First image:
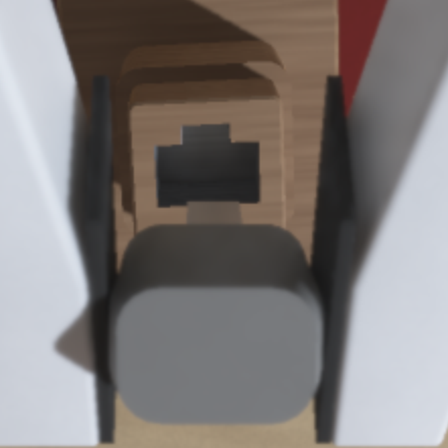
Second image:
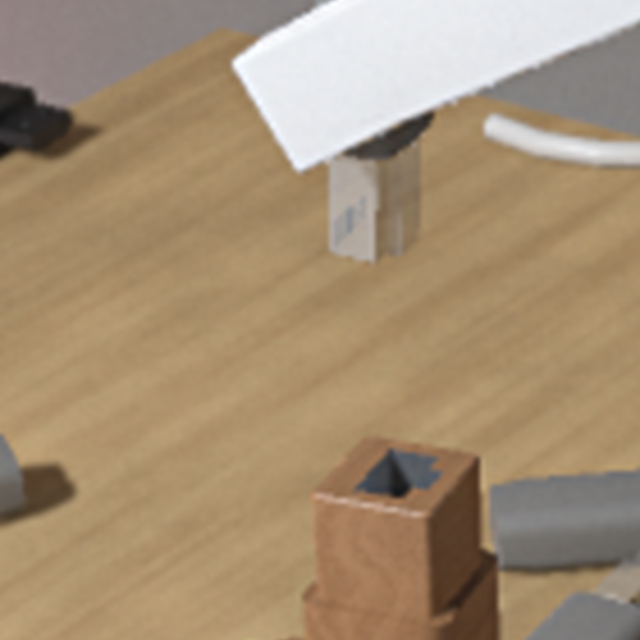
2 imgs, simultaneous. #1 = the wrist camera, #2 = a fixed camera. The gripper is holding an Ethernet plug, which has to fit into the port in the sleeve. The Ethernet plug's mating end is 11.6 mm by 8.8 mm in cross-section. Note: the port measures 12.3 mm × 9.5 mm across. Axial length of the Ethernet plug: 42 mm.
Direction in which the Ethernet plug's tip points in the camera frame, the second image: [-0.02, 0.82, 0.57]
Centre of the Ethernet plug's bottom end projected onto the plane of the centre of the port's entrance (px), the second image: (383, 471)
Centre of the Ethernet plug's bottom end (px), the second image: (372, 241)
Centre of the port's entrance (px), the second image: (396, 473)

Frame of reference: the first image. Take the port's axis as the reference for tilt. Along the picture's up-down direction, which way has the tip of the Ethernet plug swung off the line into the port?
Downward

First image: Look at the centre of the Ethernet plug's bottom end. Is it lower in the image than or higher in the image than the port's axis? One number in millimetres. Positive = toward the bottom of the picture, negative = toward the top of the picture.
1.9

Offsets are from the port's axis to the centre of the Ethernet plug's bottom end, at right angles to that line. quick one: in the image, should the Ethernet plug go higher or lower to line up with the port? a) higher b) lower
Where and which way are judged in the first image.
a
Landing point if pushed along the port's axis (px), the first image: (208, 190)
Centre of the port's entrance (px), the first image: (207, 174)
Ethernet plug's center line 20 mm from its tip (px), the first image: (214, 297)
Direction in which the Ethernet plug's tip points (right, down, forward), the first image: [0.01, -0.27, 0.96]
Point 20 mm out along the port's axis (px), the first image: (210, 209)

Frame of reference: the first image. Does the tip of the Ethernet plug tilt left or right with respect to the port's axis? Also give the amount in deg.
1° right
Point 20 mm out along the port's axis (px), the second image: (390, 338)
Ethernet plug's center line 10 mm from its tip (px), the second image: (373, 170)
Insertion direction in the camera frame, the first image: [0.00, -0.33, 0.94]
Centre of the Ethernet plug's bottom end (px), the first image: (213, 257)

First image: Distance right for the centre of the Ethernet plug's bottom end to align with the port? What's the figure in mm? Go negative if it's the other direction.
-0.1
